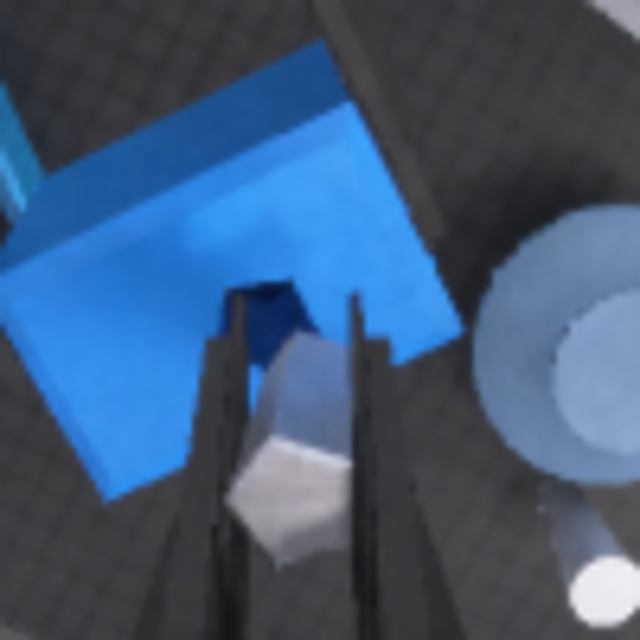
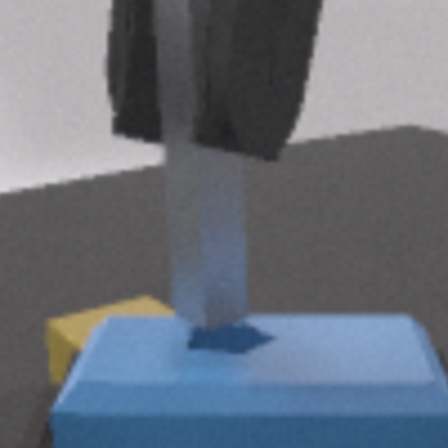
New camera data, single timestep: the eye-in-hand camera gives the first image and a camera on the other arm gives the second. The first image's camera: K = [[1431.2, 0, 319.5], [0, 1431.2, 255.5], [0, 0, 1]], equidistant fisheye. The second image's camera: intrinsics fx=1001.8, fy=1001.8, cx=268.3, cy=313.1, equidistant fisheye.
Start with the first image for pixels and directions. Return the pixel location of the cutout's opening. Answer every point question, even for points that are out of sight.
(265, 326)
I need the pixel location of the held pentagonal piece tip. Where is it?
(311, 373)
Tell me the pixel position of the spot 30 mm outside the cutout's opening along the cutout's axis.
(273, 447)
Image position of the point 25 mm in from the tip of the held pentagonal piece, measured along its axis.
(304, 422)
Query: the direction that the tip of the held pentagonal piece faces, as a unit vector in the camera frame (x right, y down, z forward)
[0.02, -0.08, 1.00]
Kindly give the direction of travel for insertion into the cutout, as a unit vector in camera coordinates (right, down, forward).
[-0.06, -0.28, 0.96]
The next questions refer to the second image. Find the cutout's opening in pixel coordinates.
(228, 338)
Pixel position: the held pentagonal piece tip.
(213, 313)
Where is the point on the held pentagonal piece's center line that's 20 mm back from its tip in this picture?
(205, 157)
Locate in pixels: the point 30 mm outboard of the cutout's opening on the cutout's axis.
(225, 74)
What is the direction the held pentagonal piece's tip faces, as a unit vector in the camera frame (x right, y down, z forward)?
[0.02, 0.87, 0.50]
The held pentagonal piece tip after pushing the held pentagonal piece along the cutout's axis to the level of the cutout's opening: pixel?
(213, 321)
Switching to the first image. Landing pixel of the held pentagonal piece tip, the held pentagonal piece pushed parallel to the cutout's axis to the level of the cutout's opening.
(311, 369)
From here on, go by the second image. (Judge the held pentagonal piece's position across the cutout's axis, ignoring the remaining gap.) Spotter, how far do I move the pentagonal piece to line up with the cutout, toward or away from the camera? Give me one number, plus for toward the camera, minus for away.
+6.3 mm
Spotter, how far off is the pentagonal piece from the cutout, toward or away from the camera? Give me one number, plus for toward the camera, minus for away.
-6.3 mm
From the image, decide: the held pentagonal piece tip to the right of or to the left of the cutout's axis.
left
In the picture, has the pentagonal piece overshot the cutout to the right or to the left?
It has overshot to the left.
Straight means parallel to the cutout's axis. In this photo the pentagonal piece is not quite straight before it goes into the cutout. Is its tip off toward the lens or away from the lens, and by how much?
Away from the lens, 12°
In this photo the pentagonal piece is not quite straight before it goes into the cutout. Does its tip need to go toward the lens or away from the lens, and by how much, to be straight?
Toward the lens, 12°
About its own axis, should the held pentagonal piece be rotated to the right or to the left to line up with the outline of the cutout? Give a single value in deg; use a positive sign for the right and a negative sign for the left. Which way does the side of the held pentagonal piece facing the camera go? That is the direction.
26
